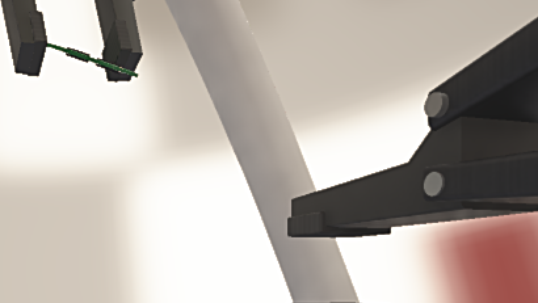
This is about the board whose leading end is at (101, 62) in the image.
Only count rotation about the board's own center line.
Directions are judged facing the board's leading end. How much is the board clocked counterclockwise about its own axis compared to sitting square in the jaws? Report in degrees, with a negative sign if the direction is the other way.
-13
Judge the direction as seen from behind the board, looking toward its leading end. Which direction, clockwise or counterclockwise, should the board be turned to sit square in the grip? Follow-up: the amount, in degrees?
clockwise, 13°
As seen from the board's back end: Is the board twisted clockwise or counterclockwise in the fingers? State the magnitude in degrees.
counterclockwise, 13°
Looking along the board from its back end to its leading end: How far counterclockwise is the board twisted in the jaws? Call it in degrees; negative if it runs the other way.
13
